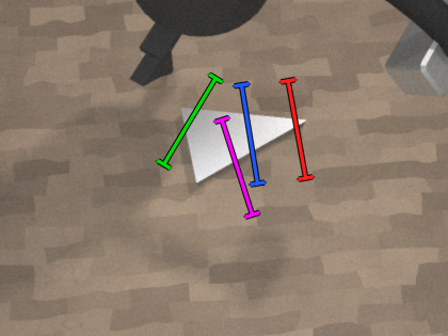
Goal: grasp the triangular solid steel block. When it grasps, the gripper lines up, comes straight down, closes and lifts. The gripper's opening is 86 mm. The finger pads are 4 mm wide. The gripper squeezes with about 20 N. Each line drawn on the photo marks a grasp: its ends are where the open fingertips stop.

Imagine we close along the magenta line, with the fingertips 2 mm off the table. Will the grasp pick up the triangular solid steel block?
No.
